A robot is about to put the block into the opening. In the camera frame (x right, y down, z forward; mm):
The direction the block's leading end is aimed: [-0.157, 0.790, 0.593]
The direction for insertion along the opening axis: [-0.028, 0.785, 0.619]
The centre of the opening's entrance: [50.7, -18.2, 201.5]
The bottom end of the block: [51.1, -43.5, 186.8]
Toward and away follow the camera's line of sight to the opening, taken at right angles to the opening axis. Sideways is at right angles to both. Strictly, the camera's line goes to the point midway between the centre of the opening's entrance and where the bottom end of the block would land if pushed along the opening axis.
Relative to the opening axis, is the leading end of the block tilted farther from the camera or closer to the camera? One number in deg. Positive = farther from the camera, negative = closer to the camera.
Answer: -3

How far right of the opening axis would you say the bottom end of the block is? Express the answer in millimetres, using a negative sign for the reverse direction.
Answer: -2

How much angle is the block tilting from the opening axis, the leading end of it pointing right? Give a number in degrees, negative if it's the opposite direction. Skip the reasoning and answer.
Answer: -7

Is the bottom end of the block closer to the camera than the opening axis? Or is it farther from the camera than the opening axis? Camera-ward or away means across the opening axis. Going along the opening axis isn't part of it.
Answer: Farther
